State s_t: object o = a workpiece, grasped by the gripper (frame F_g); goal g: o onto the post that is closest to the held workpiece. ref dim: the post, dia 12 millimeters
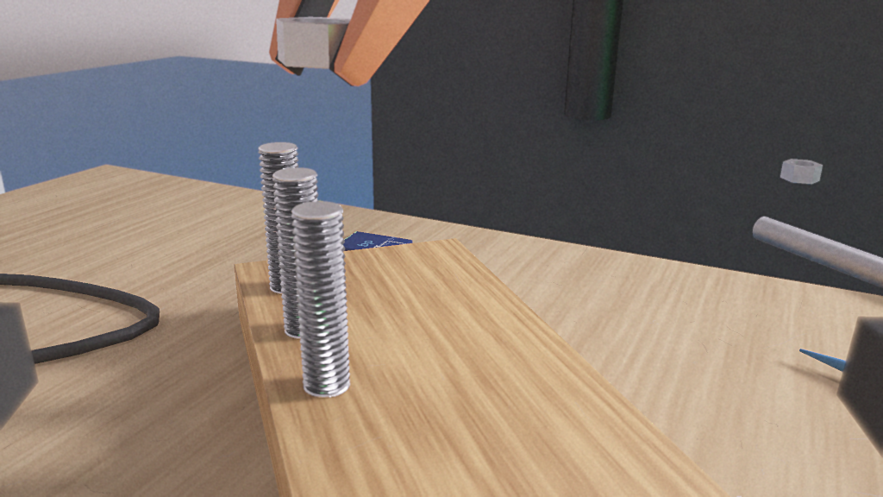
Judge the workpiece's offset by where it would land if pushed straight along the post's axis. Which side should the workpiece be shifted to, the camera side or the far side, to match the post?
The far side, 2.1 mm.
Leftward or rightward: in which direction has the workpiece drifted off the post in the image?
Rightward
